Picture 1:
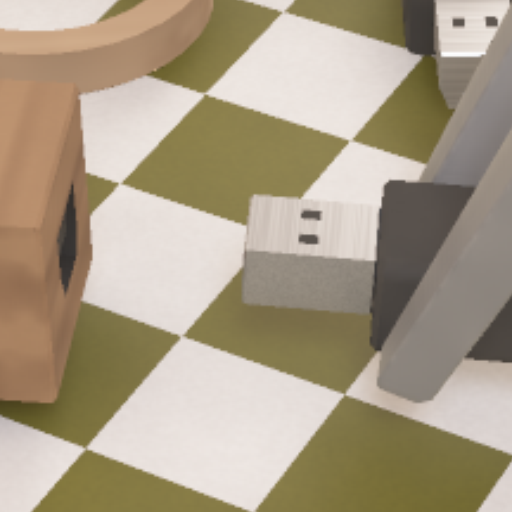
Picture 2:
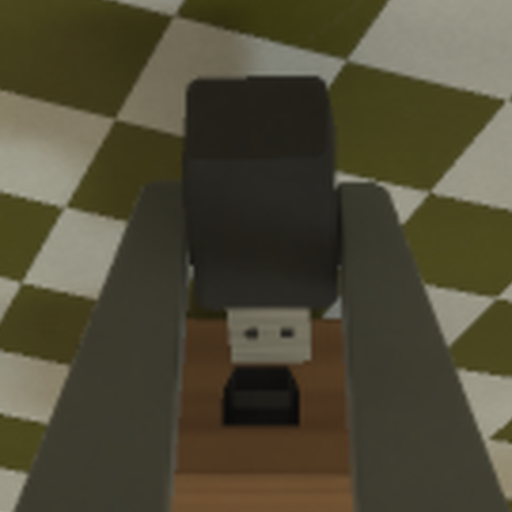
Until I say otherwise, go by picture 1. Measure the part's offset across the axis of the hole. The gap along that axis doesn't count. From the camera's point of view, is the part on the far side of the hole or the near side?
The near side
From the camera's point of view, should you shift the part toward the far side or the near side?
The far side
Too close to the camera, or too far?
Too close.
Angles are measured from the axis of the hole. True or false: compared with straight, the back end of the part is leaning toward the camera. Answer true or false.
false
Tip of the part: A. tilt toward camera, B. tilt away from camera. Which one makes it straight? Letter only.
B
